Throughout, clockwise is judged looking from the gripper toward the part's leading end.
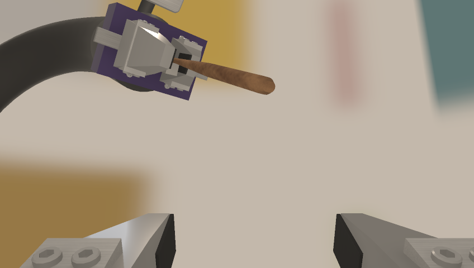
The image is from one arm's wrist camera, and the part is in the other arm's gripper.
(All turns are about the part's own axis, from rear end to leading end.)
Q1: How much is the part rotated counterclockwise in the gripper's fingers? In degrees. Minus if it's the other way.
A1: -5
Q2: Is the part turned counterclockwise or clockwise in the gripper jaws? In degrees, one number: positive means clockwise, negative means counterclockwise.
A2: 5
